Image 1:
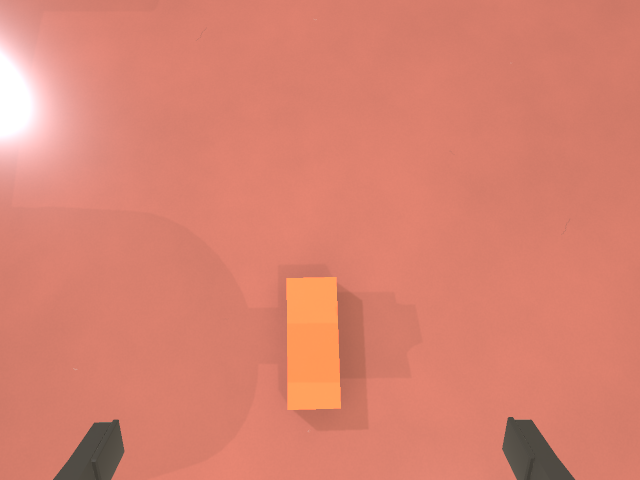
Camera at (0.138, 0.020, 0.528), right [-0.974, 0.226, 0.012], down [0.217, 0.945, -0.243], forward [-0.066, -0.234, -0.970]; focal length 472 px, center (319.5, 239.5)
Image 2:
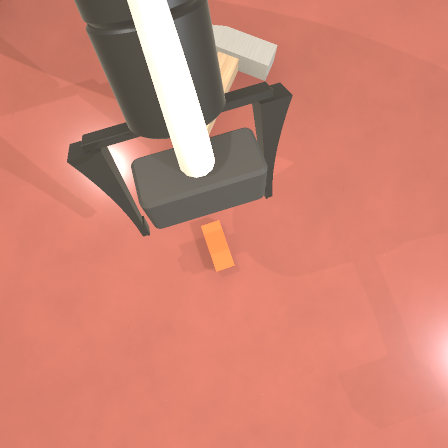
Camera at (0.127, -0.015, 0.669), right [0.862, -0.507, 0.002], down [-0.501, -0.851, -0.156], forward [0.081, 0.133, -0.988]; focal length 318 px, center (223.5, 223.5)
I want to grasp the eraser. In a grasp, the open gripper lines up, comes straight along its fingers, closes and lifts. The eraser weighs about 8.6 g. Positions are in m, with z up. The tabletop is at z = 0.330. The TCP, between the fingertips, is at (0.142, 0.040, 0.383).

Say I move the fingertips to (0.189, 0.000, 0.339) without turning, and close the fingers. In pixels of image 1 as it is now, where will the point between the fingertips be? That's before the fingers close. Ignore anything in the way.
(173, 338)

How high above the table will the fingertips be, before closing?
0.009 m

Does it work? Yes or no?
No

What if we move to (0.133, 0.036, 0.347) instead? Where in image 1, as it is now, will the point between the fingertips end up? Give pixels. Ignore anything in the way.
(337, 401)

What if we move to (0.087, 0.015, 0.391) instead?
(480, 301)

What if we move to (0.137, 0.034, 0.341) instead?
(324, 397)

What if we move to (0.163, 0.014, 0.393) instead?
(221, 360)
